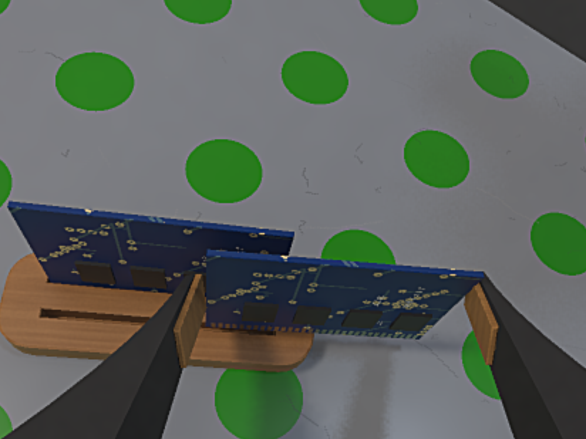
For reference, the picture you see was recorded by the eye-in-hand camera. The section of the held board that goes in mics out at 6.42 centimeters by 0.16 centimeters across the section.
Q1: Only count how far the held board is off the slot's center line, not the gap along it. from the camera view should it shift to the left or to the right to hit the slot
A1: to the left

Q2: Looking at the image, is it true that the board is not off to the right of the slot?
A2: No
